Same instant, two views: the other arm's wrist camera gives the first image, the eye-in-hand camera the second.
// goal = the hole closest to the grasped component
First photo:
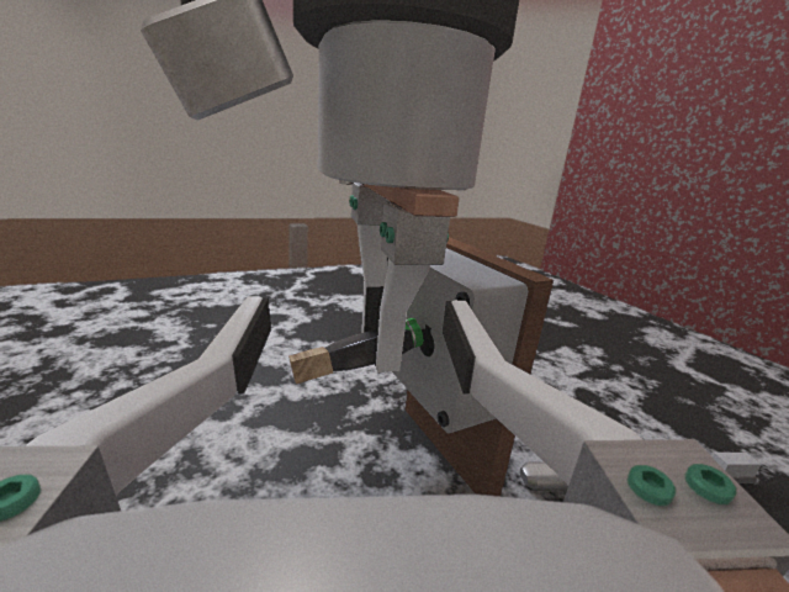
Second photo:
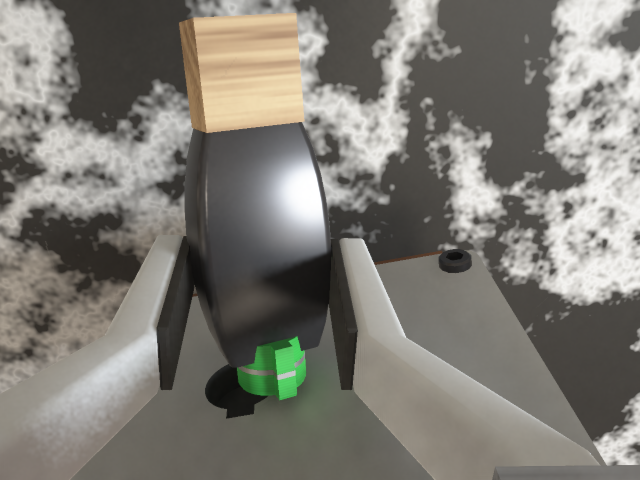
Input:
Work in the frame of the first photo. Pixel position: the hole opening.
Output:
[426, 342]

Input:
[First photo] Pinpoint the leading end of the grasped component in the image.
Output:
[418, 333]

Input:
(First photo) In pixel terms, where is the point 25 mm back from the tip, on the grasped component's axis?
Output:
[366, 348]

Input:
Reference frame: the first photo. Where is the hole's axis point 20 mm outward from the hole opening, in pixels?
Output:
[386, 349]

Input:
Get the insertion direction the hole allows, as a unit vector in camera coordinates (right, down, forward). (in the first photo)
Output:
[0.88, -0.09, 0.47]

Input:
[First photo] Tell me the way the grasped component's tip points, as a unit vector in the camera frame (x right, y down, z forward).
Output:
[0.92, -0.23, 0.31]

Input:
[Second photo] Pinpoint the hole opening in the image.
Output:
[242, 382]

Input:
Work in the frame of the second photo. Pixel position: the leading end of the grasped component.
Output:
[272, 378]

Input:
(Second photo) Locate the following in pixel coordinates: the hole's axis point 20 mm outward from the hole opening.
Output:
[215, 284]

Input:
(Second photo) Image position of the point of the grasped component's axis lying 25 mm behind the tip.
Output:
[258, 236]

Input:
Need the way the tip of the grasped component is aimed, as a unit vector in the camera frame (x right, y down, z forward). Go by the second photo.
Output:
[0.07, 0.96, 0.27]

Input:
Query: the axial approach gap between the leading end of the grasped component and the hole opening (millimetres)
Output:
1.3 mm

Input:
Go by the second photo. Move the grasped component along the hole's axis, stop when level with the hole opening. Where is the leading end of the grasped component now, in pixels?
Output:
[274, 384]

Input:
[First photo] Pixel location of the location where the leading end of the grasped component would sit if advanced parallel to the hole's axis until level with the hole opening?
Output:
[420, 333]

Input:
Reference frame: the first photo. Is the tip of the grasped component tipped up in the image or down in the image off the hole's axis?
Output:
Up

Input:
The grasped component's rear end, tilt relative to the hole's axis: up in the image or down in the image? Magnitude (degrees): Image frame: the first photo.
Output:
Down, 6°

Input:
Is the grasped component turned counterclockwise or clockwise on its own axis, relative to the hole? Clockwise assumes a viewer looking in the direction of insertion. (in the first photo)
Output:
Counterclockwise

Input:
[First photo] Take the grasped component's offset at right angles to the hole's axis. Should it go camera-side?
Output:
Yes.

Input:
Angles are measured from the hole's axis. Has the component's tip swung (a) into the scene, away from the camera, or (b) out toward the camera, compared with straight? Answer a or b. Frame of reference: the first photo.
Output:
b

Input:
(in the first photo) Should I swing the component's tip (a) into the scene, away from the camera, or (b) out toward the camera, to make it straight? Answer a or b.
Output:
a

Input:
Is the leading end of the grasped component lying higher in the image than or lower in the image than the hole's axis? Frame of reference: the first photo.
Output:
Higher

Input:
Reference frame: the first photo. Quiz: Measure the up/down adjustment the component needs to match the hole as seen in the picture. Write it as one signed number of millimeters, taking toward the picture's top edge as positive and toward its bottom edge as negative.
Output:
-4.6 mm

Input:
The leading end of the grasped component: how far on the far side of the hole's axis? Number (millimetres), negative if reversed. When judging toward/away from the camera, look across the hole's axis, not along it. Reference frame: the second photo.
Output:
-2.9

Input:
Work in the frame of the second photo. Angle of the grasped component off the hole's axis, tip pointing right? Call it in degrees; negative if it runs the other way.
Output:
-8
